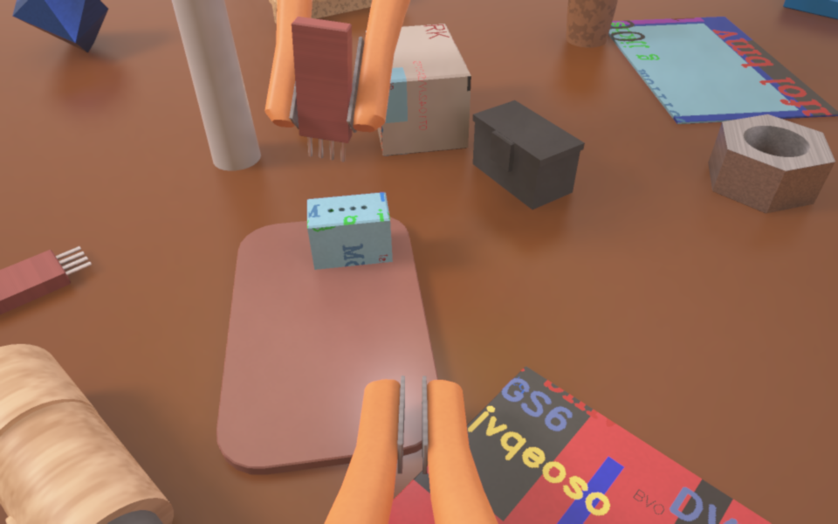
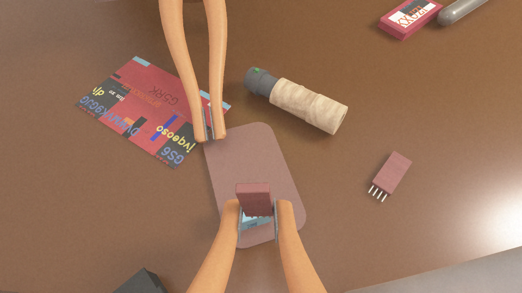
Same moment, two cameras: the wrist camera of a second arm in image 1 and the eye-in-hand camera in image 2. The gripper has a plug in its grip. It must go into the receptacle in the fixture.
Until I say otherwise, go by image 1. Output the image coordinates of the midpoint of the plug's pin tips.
(326, 158)
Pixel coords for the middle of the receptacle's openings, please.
(347, 208)
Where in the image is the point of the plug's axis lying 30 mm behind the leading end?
(321, 28)
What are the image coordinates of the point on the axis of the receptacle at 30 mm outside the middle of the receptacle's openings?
(333, 86)
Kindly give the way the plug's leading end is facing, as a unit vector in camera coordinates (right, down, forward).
[-0.07, 0.73, 0.68]
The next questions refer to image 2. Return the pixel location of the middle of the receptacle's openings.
(248, 208)
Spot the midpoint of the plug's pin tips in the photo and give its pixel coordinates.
(261, 216)
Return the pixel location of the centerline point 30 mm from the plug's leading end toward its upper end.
(252, 188)
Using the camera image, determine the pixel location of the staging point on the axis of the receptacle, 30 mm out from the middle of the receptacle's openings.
(245, 182)
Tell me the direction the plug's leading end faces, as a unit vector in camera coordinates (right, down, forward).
[0.10, 0.52, 0.85]
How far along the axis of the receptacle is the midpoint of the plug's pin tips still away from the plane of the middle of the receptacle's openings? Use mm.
8.8 mm
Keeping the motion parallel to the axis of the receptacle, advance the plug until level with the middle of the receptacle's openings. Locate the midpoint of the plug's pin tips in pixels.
(261, 222)
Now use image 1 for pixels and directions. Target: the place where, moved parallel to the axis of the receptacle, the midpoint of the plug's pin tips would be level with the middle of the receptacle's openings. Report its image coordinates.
(331, 189)
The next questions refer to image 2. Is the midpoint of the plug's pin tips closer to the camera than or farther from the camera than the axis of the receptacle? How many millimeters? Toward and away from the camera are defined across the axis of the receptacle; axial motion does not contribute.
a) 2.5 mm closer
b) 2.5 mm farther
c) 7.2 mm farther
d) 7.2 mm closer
d
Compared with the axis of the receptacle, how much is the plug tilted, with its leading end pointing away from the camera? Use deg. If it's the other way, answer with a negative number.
-1
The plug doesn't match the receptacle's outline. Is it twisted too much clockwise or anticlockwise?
clockwise
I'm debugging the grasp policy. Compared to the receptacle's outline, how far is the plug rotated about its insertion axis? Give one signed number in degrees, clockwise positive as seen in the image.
18°
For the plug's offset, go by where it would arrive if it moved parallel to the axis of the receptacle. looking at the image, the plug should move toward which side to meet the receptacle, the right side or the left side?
the left side
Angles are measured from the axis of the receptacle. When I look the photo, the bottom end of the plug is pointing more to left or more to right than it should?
right
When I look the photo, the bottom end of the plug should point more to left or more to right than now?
left
